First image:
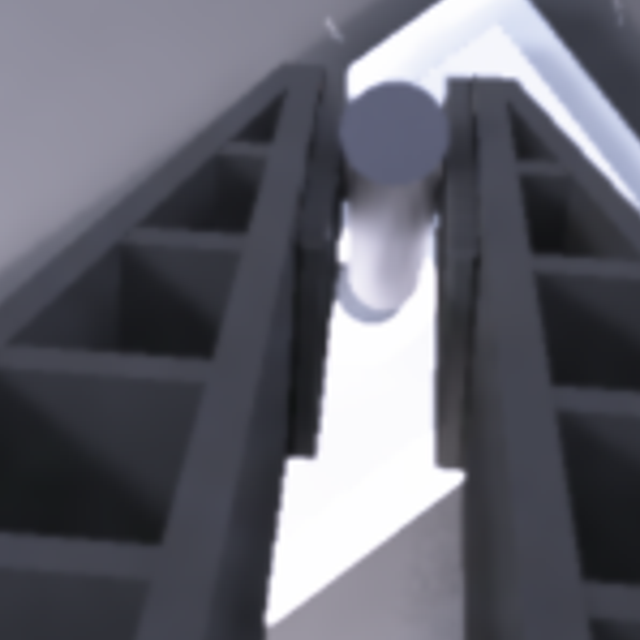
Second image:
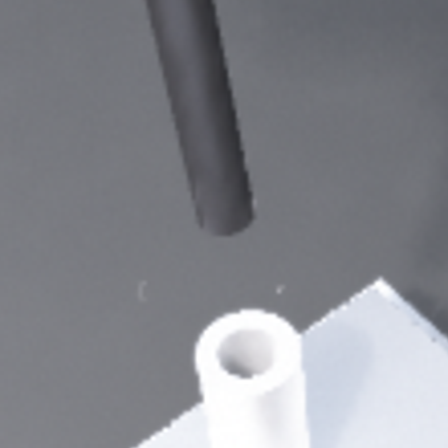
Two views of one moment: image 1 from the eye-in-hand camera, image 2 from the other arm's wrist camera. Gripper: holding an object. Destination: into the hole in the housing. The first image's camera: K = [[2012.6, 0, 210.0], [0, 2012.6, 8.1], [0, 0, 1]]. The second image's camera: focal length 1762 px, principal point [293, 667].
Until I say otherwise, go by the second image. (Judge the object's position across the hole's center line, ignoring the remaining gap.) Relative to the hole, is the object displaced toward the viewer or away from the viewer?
Toward the viewer
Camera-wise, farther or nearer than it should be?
Nearer
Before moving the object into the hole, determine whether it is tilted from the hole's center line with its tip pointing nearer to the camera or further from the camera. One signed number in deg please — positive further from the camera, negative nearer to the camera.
-3
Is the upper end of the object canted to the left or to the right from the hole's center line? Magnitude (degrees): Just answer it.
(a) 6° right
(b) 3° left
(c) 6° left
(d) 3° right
b
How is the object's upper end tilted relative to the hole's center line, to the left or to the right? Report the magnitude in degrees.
left, 3°
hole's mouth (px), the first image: [371, 287]
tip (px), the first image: [386, 273]
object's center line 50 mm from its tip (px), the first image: [391, 182]
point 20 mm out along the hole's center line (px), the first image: [382, 271]
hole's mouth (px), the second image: [247, 352]
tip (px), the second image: [226, 214]
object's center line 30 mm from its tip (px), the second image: [183, 16]
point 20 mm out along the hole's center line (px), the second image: [233, 255]
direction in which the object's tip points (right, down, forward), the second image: [0.12, 0.50, 0.86]
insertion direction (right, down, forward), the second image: [0.07, 0.47, 0.88]
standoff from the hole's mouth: 28.6 mm
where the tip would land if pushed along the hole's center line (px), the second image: [247, 358]
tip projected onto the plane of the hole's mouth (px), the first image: [370, 297]
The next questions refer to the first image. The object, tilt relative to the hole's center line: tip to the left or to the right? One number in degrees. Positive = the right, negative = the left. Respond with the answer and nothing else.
3
